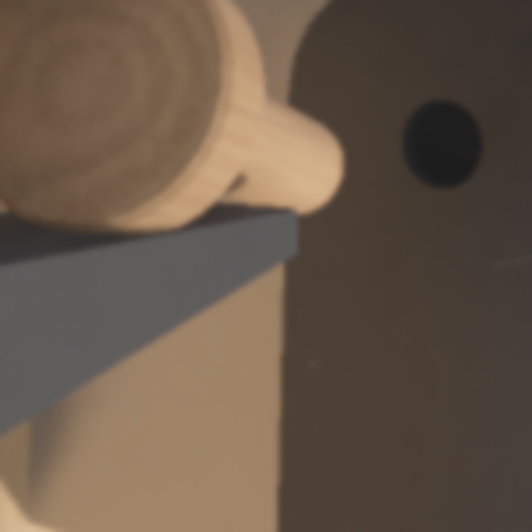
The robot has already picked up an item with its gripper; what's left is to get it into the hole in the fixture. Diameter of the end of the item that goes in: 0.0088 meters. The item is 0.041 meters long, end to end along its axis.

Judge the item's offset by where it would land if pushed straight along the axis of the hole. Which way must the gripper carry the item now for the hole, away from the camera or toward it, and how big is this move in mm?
Toward the camera, 4.0 mm.
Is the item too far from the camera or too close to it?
Too far from the camera, by 4.0 mm.
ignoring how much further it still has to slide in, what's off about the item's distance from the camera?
it's too far
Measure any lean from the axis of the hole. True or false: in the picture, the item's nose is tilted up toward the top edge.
False
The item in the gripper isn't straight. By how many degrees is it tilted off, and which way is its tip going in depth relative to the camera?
18°, tip away from the camera
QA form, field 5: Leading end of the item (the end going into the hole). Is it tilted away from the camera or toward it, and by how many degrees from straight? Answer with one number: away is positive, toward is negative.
18°
